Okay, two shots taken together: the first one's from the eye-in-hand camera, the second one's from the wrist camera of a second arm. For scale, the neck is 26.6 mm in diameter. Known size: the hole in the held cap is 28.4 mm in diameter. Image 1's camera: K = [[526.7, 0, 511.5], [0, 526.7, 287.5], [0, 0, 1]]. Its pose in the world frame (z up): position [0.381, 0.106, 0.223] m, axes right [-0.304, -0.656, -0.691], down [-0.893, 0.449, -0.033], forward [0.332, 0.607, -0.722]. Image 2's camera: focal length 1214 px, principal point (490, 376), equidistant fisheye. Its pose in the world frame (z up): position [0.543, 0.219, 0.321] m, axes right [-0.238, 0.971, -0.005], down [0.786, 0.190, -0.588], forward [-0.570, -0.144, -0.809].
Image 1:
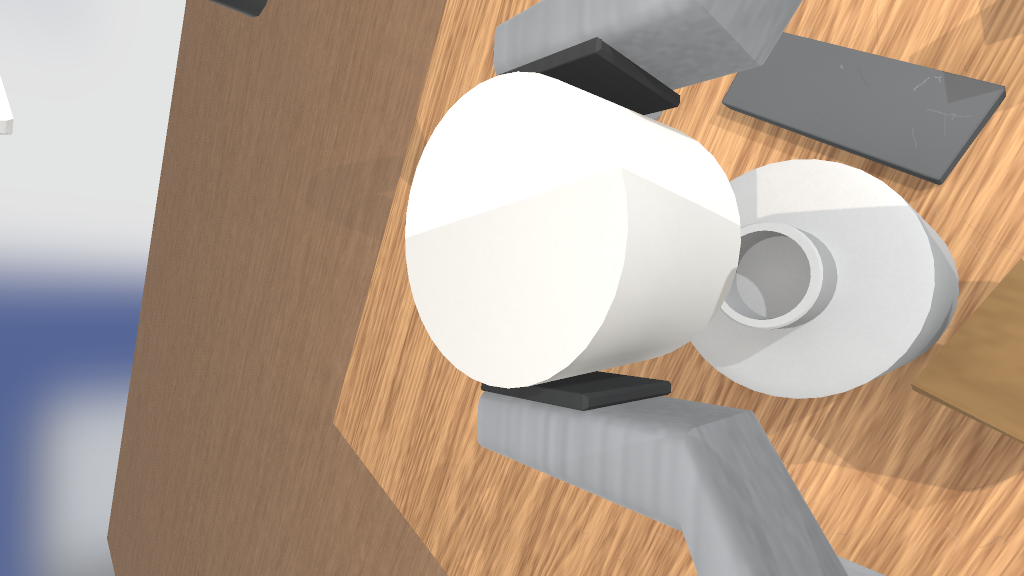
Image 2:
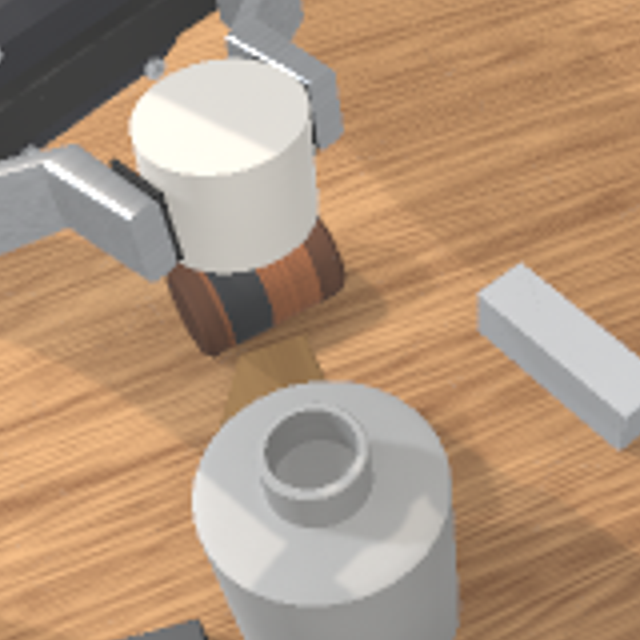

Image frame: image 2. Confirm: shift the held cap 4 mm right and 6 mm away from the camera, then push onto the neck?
No. That move goes the wrong way. Swing the held cap's tail end 2.7 degrees left, pivoting on its leading end. Shift the held cap 4 mm right and 6 mm toward the camera. Then guide it straight on.
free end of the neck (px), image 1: (761, 275)
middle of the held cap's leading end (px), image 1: (622, 243)
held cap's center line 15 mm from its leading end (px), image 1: (549, 237)
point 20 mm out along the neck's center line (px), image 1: (728, 270)
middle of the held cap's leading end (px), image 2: (234, 212)
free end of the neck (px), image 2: (311, 448)
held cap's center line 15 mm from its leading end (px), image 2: (225, 151)
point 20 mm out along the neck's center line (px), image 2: (299, 399)
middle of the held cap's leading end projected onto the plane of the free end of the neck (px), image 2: (288, 433)
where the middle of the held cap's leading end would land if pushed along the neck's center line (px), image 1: (792, 273)
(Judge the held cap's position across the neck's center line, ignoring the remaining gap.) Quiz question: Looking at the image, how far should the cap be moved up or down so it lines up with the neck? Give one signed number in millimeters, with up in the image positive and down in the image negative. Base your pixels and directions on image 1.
-2 mm
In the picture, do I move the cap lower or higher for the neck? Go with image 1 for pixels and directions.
Move it lower in the picture.
